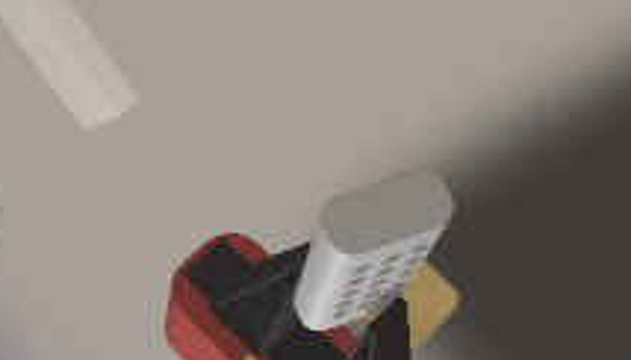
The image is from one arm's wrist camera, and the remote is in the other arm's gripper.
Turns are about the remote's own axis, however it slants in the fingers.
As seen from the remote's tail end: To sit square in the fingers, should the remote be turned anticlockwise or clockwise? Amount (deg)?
clockwise, 24.4 degrees

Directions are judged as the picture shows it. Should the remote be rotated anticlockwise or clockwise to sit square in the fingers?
anticlockwise
